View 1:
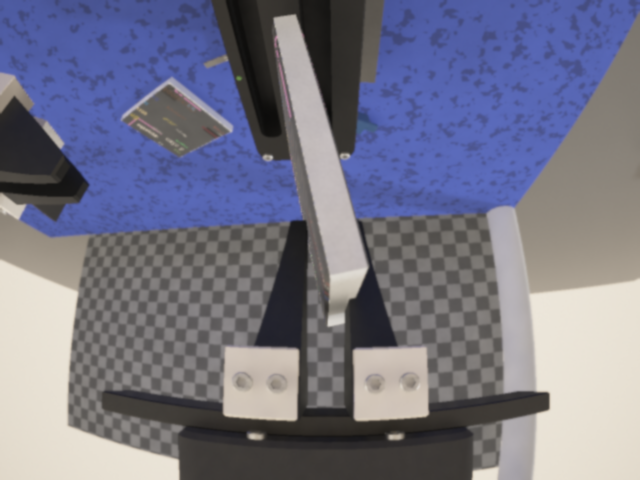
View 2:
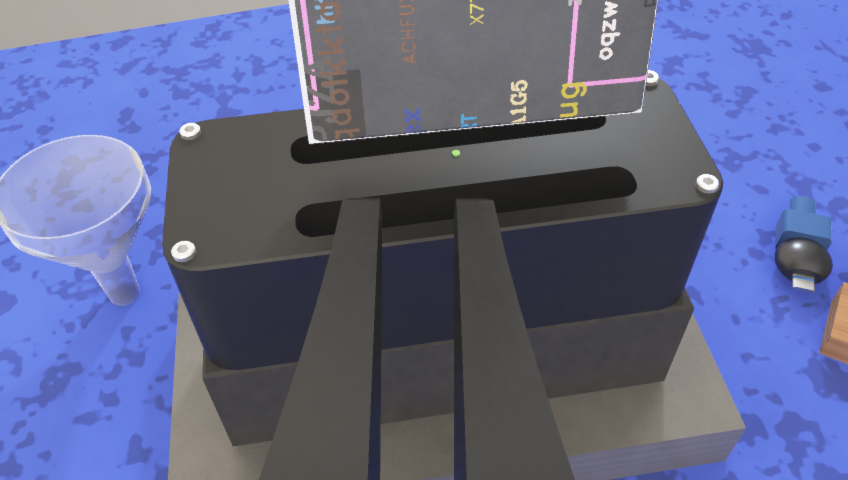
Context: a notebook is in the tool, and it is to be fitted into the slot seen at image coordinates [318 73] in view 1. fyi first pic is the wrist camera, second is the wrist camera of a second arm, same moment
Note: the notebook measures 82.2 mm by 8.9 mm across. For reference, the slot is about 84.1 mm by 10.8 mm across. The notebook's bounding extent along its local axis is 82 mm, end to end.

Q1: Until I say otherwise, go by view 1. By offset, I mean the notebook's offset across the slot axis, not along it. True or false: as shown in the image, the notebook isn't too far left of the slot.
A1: False
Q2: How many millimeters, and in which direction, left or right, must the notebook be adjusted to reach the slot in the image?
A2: 9.4 mm, right
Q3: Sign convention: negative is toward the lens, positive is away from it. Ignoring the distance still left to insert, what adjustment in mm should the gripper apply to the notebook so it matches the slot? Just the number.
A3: -5.9
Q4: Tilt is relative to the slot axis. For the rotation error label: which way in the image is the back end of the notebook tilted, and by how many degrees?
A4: Right, 12°
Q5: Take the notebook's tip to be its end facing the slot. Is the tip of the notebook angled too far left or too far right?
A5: Too far left
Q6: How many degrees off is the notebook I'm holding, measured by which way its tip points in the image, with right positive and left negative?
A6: -12°
